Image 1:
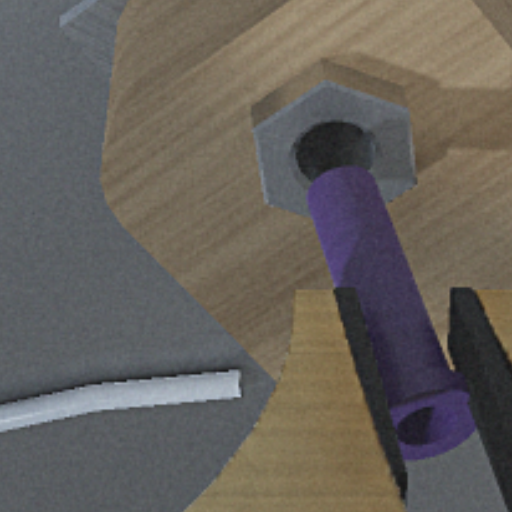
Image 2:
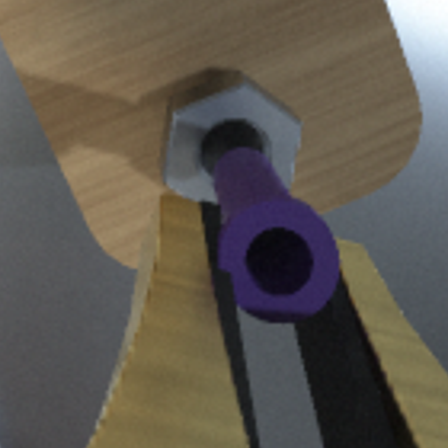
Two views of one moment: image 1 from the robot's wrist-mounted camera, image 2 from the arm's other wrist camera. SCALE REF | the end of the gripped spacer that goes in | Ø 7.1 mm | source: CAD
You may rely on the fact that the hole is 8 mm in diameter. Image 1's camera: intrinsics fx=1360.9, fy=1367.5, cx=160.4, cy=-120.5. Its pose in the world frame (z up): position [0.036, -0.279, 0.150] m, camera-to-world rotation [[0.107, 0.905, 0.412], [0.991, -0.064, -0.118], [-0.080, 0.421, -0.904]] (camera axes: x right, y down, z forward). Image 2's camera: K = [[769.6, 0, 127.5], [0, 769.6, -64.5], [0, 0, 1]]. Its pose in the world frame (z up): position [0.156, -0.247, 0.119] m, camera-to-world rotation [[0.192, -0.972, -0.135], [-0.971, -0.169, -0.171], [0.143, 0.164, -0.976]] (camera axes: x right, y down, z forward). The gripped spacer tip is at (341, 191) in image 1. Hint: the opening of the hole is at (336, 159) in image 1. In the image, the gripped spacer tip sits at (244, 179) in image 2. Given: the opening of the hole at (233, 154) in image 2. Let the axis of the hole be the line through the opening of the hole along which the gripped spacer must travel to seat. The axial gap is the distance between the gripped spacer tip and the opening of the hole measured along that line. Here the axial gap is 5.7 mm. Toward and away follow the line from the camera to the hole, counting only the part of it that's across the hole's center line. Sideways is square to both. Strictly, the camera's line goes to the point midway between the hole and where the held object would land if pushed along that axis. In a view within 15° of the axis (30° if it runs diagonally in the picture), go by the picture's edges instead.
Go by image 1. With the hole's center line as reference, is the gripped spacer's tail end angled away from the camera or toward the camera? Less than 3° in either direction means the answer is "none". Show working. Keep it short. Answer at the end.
If it were straight, the gripped spacer would be seen about 36° from end-on
It's seen about 50° from end-on
Its tail end leans 50 - 36 = 14° away from the camera, so its tip points toward the camera
=> Away
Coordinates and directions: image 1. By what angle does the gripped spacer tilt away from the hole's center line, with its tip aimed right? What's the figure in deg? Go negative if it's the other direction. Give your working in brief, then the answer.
Tip at (341, 191)
20 mm back along its center line: (404, 365)
If it were straight, that would be at (364, 333)
The difference has a component of 35.2 px right
At about 11.82 px/mm, that's 35.2 / 11.82 = 3.0 mm
Its tail end leans asin(3.0 / 20) = 9° that way, so its tip points left
=> -9
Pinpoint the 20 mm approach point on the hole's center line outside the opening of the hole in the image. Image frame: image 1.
(357, 289)
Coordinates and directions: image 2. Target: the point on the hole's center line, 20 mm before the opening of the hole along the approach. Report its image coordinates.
(278, 254)
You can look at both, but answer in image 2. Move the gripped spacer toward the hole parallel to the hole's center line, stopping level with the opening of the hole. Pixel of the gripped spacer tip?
(233, 155)
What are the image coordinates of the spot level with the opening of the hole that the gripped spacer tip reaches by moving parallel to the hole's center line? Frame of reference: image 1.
(335, 158)
